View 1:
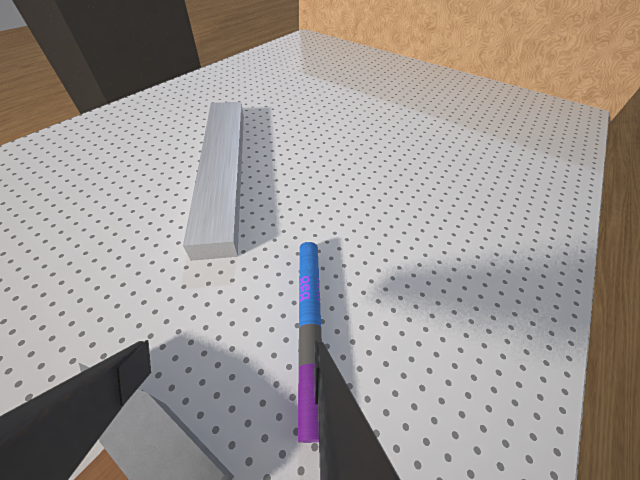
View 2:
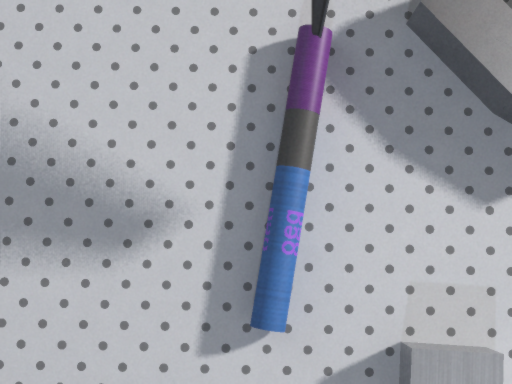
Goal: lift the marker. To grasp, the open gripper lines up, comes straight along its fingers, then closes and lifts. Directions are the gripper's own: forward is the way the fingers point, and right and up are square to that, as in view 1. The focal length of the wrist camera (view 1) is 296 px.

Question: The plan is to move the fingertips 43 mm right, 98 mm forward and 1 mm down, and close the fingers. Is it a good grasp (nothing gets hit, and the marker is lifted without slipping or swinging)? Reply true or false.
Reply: true

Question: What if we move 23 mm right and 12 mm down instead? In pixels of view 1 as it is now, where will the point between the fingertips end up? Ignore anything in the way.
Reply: [286, 381]

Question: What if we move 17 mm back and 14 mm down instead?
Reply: [223, 413]
